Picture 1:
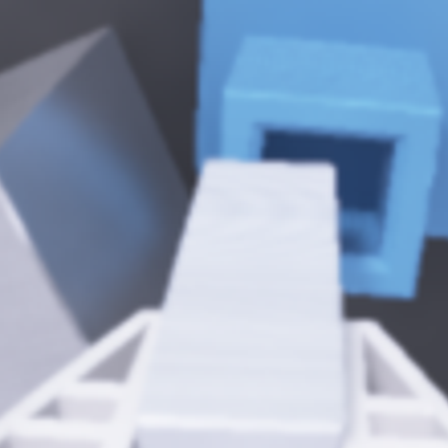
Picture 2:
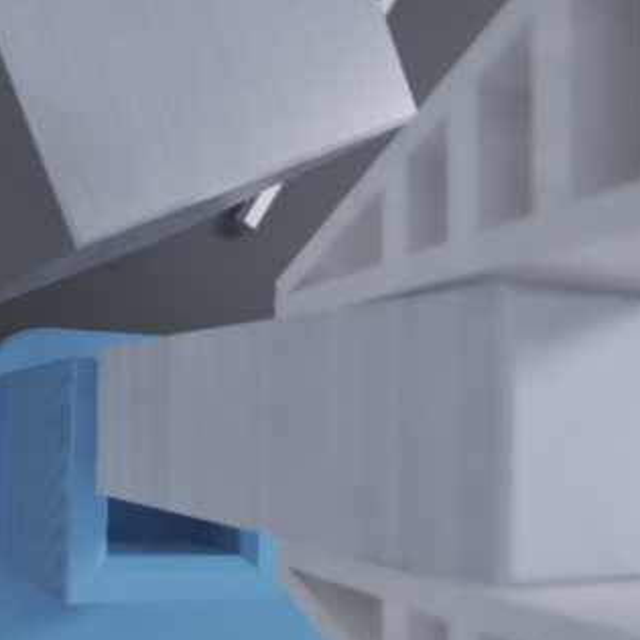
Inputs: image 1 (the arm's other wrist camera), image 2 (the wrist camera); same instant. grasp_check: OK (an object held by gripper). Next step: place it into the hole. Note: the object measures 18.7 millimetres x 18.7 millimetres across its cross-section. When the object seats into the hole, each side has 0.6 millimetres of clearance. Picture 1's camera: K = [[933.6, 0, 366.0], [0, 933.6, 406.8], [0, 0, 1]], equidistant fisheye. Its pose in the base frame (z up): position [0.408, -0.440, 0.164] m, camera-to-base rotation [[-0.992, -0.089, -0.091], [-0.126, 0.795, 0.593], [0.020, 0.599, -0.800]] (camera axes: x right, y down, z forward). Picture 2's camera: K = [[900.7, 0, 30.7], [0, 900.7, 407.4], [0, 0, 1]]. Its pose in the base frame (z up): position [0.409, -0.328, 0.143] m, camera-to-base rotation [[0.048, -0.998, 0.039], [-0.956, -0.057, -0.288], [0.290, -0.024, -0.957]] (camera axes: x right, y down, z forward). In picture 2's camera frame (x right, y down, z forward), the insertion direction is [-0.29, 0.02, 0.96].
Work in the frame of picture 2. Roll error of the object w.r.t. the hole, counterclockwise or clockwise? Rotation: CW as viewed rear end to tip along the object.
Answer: counterclockwise
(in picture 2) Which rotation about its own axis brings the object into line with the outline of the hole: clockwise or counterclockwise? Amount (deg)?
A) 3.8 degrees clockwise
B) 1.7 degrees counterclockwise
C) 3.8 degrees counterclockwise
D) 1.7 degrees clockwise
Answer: D
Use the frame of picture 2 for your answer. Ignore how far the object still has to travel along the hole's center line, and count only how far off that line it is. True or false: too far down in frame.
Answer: False
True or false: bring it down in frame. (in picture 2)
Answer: True
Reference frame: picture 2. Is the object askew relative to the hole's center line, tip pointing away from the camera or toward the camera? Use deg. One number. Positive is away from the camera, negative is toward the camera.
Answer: -1.5
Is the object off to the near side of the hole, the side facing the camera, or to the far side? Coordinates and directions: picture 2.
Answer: near
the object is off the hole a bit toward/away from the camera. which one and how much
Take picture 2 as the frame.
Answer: toward, 3.8 mm
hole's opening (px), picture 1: (323, 200)
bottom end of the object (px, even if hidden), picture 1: (267, 218)
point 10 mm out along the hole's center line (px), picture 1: (321, 228)
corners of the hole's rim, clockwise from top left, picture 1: (261, 133), (396, 145), (380, 263), (254, 252)
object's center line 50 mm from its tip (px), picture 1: (248, 410)
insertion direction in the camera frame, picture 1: [-0.02, -0.60, 0.80]
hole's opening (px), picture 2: (182, 482)
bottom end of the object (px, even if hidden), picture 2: (161, 420)
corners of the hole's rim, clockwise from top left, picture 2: (116, 404), (250, 411), (247, 557), (111, 557)
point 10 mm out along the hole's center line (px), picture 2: (219, 487)
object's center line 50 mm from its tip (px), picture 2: (446, 430)
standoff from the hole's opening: 0.6 mm
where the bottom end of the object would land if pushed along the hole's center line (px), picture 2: (159, 420)
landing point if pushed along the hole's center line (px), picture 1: (268, 217)
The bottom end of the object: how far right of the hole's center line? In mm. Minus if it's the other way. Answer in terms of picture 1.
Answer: -8.0
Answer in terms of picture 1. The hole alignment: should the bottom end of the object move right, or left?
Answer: right
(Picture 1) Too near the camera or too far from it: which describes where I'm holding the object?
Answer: Too far from it.
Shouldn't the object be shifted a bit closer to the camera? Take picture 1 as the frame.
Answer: Yes
